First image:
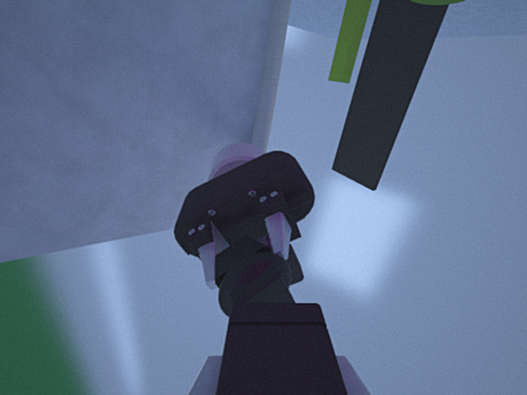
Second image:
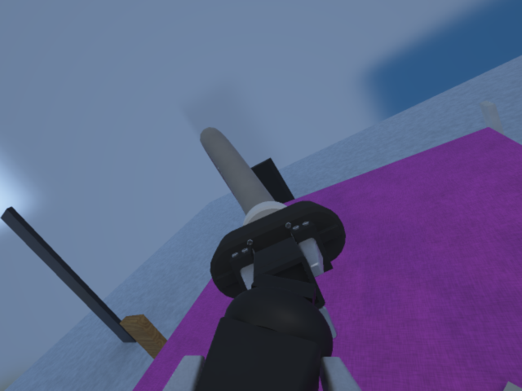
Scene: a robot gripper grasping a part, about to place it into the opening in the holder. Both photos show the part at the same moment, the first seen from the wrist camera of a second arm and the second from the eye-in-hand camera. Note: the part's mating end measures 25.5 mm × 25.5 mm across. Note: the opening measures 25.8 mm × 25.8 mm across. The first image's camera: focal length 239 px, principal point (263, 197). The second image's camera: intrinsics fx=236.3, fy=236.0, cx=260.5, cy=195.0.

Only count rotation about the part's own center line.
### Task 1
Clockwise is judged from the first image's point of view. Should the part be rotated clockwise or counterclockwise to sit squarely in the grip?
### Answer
counterclockwise
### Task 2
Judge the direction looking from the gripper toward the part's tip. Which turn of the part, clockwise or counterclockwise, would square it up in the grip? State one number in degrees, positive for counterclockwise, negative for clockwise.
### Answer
-3
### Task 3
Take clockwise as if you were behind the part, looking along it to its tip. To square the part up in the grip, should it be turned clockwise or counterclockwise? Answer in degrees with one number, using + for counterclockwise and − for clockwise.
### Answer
-3
